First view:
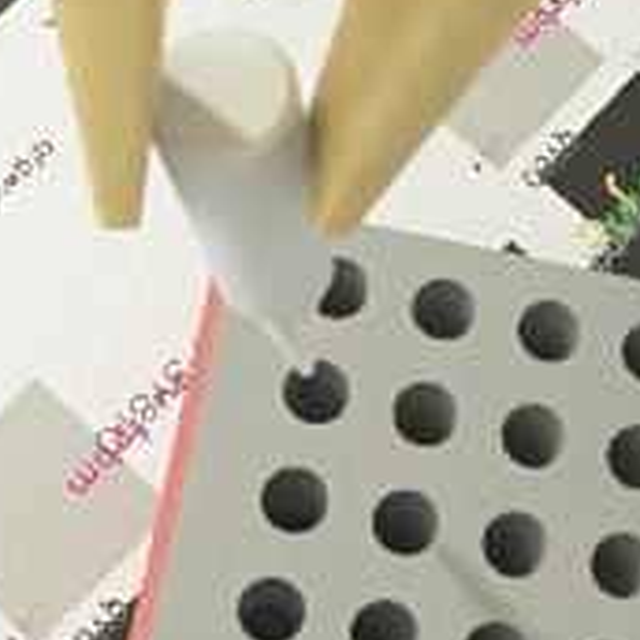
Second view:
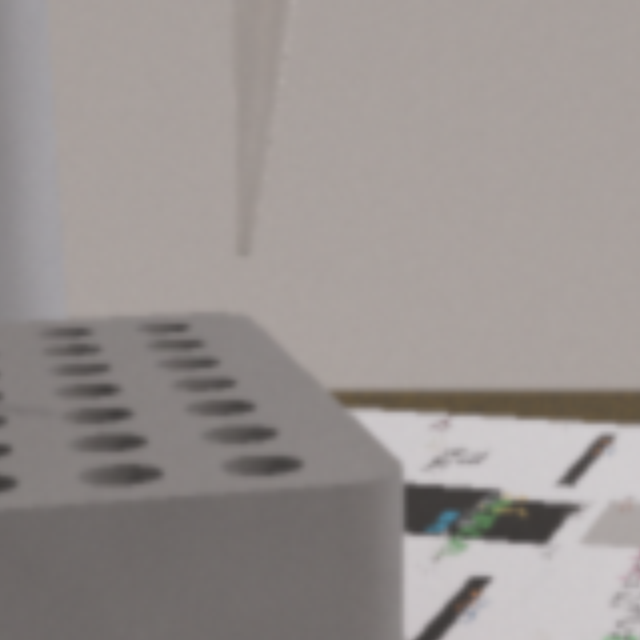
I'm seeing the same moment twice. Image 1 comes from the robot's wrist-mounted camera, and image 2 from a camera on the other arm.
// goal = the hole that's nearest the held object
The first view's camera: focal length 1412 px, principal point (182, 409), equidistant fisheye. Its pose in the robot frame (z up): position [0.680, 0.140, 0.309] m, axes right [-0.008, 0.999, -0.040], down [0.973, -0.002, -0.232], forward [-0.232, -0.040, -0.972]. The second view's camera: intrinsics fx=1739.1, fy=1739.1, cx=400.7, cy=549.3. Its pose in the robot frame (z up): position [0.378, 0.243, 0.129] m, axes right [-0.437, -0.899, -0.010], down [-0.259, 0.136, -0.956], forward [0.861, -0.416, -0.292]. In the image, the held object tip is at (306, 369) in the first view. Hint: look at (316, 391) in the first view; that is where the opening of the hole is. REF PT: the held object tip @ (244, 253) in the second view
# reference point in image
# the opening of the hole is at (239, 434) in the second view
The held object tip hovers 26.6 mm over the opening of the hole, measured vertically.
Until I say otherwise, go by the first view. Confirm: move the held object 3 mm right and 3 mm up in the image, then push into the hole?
No. Swing the held object's top 7° right, pivoting on its tip. Then make that move, and guide it straight in.
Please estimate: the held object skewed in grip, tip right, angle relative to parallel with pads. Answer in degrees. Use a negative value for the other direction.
+13
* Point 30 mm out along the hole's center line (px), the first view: (326, 344)
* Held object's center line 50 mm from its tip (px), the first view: (273, 265)
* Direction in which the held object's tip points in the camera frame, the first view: [0.16, 0.23, 0.96]
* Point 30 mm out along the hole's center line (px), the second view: (231, 233)
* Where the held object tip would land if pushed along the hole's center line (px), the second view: (250, 428)
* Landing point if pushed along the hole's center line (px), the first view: (299, 408)
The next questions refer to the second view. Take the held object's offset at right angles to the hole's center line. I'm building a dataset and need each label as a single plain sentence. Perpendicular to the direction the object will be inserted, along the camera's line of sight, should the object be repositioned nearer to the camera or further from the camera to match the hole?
It should be repositioned nearer to the camera.
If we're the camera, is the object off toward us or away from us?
away from us
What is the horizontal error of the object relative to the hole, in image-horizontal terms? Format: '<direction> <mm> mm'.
right 2 mm
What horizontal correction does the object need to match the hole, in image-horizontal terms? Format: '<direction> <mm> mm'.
left 2 mm
